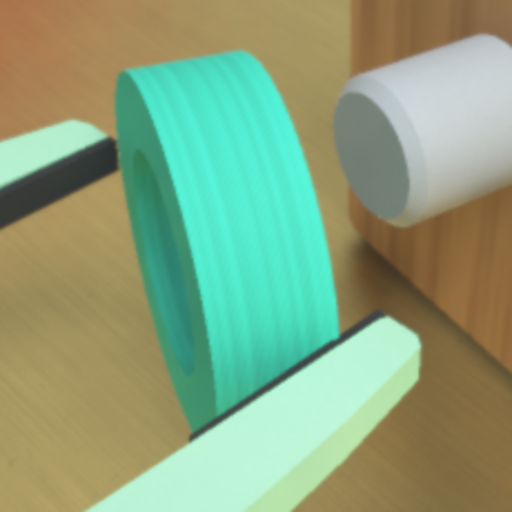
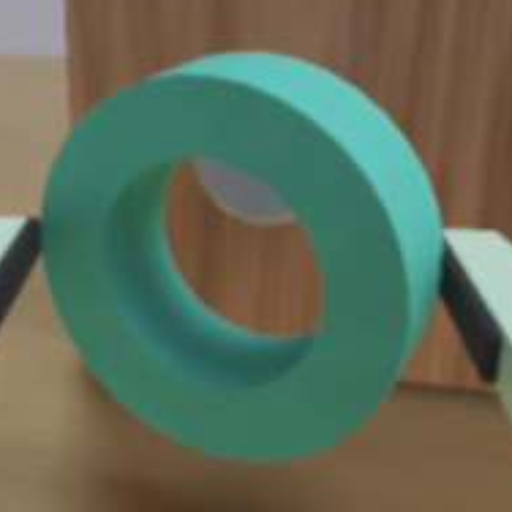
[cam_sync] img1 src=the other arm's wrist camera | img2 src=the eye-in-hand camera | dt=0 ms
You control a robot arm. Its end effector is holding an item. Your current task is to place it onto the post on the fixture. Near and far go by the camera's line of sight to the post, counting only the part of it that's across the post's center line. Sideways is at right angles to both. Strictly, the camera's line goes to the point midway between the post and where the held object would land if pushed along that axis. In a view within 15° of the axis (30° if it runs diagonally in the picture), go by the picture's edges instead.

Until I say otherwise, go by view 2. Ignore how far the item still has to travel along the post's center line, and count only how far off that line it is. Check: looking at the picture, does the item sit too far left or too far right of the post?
Too far right
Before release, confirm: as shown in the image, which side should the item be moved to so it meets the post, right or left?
Left
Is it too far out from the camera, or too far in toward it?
Too far out from the camera, 3.8 mm.
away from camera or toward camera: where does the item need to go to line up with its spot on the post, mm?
toward camera, 3.8 mm
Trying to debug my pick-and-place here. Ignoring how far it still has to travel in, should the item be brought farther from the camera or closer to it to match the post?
Closer
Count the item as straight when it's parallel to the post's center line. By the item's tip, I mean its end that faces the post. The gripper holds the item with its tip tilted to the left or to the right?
The tip is tilted to the right.
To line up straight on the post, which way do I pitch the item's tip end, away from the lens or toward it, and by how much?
Away from the lens, 6°
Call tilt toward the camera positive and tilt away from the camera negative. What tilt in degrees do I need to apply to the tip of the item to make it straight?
-6°
